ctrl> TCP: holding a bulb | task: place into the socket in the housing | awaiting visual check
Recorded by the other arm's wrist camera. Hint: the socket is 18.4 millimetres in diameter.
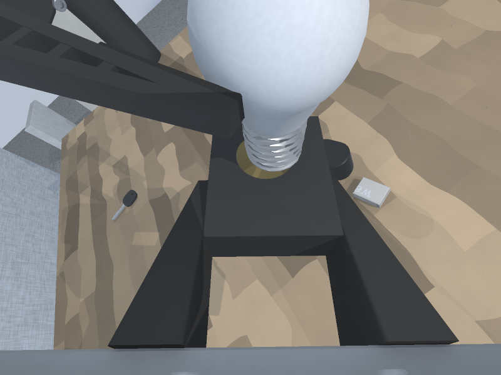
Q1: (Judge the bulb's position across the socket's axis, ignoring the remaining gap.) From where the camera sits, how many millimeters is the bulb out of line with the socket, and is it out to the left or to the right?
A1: 2.5 mm, to the right

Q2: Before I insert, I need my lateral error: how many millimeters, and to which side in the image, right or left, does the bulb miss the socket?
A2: 2.5 mm, right

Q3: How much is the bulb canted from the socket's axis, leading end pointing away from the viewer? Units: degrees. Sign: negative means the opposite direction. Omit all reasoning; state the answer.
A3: 5

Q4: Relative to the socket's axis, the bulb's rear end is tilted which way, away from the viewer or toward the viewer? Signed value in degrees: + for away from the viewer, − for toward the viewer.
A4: -5

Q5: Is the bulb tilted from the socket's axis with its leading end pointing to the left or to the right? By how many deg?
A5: right, 3 degrees

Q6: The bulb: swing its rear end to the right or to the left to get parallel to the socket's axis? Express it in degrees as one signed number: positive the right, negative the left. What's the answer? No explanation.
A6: 3

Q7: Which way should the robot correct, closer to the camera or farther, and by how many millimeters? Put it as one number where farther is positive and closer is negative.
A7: +1.2 mm

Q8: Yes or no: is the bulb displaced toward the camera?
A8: Yes

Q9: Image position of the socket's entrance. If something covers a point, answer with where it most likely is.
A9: [264, 155]

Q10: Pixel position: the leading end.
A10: [273, 149]

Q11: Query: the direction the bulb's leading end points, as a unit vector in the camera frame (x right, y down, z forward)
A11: [0.07, 0.46, 0.89]

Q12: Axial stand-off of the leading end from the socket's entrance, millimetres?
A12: 4.6 mm

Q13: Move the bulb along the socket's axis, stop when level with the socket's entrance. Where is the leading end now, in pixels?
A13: [272, 158]
